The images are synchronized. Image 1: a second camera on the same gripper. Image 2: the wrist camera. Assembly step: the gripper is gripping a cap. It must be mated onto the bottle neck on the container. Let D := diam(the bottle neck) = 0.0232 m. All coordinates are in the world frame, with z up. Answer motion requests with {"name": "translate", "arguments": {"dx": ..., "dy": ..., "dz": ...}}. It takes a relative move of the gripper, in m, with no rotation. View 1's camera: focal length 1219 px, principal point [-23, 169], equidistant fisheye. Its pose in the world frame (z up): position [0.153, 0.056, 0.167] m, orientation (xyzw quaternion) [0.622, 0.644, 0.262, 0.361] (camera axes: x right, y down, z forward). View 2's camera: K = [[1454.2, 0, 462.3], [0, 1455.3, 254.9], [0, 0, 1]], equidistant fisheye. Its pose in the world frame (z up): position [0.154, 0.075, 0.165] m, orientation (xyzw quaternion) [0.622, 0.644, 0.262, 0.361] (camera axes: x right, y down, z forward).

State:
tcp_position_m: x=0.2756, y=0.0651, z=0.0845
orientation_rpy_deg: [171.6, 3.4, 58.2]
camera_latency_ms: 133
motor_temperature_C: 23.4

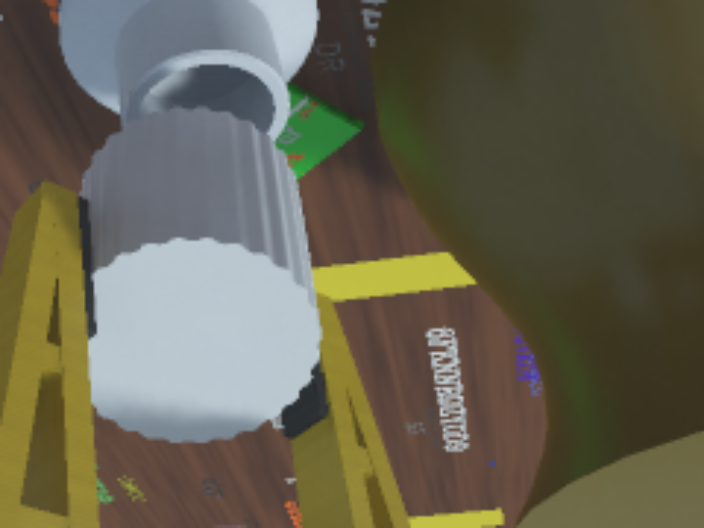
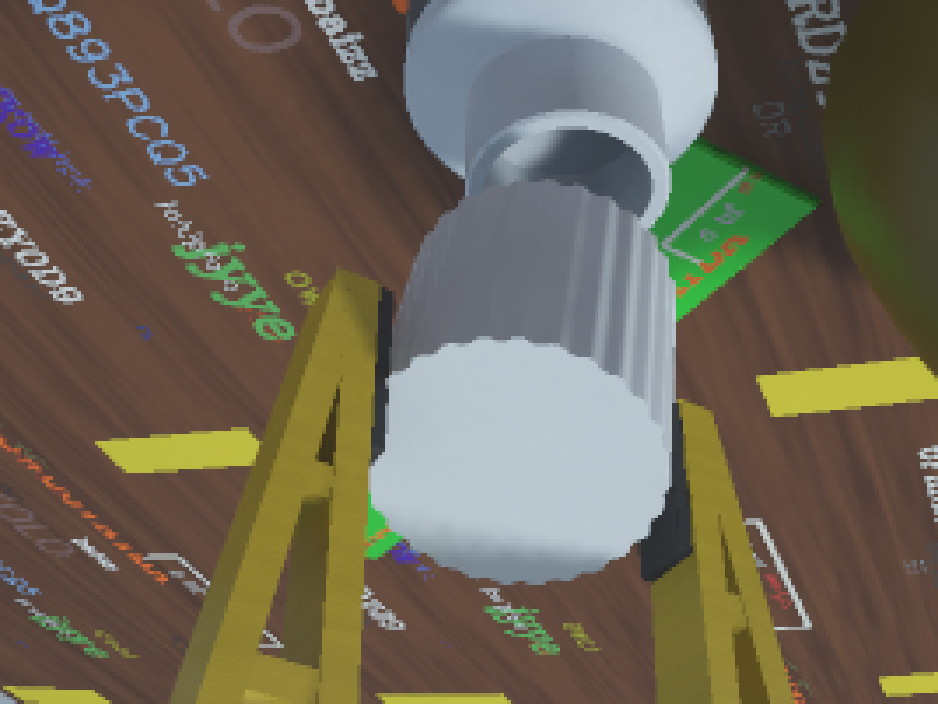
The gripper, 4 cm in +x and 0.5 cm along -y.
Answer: {"name": "translate", "arguments": {"dx": 0.0400, "dy": -0.0050, "dz": 0.0000}}

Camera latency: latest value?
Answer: 133 ms
